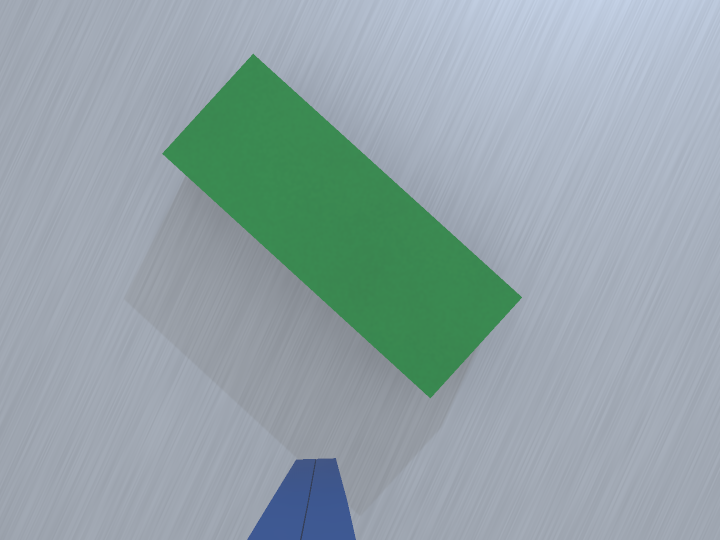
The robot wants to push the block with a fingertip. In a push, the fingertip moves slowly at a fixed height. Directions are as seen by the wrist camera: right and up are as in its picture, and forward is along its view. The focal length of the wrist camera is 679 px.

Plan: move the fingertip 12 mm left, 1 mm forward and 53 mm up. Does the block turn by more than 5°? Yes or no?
Yes

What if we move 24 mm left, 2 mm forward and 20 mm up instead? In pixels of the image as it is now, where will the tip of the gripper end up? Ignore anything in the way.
(179, 363)

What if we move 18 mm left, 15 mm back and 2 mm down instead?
(195, 524)

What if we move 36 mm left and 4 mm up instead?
(110, 455)
